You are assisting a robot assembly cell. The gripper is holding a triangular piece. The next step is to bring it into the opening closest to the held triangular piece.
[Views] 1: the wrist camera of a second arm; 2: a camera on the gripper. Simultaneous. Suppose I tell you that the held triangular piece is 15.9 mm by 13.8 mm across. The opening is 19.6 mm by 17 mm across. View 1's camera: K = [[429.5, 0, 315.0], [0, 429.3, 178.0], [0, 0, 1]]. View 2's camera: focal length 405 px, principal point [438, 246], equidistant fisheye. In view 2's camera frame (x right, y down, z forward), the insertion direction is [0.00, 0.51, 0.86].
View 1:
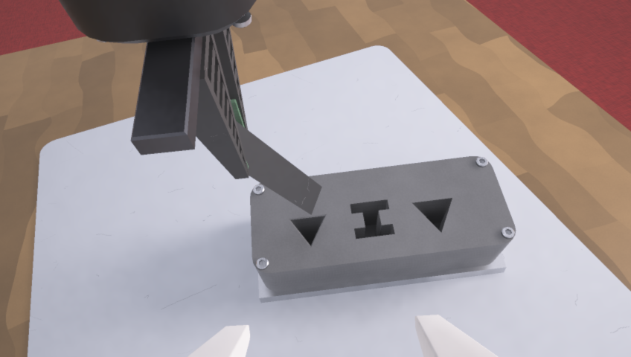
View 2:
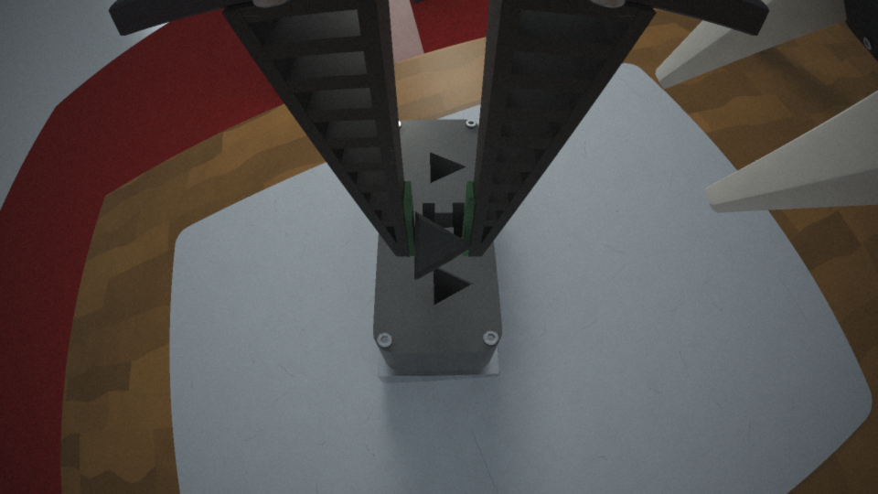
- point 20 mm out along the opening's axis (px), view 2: [447, 263]
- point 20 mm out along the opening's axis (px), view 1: [305, 210]
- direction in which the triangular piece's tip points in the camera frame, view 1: [0.48, 0.38, 0.79]
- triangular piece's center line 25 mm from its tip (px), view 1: [285, 182]
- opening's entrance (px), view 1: [308, 226]
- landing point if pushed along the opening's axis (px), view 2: [430, 278]

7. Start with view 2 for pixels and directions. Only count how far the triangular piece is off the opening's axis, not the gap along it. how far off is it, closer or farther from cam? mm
farther, 3.0 mm

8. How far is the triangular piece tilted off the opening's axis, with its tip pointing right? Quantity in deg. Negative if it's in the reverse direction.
-2.2

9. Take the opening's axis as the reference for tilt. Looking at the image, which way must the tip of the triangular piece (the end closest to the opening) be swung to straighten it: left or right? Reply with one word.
right
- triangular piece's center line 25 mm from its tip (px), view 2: [430, 257]
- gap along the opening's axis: 17.3 mm
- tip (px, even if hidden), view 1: [310, 199]

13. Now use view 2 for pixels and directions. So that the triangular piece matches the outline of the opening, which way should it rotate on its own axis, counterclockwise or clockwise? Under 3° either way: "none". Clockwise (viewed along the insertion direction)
none

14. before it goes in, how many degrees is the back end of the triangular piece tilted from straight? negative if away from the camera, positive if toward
+26.1°
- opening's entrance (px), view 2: [446, 284]

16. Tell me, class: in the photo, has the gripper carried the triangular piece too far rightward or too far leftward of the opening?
It has carried it too far leftward.

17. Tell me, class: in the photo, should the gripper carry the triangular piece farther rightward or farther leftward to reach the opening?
It should carry it farther rightward.
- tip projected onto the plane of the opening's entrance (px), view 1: [312, 214]
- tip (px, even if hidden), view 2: [429, 260]

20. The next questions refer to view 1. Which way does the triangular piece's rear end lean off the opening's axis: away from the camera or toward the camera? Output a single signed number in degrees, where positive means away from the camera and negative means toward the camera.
-0.9
